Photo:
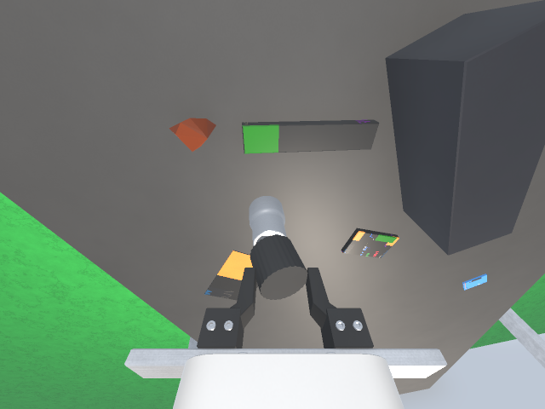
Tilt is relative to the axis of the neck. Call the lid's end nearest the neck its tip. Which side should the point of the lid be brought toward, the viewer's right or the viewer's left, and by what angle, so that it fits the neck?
The viewer's right, 12°
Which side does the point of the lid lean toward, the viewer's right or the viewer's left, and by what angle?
The viewer's left, 12°
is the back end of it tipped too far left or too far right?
right
